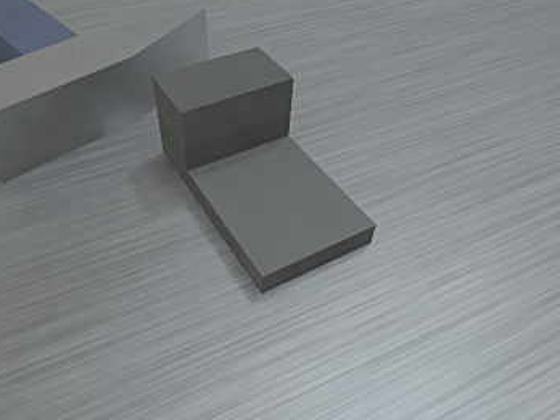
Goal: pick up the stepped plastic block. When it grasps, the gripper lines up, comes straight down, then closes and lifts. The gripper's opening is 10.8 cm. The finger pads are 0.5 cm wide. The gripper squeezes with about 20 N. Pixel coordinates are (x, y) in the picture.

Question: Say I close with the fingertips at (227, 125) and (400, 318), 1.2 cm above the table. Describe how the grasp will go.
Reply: A finger hits the stepped plastic block on the way in.
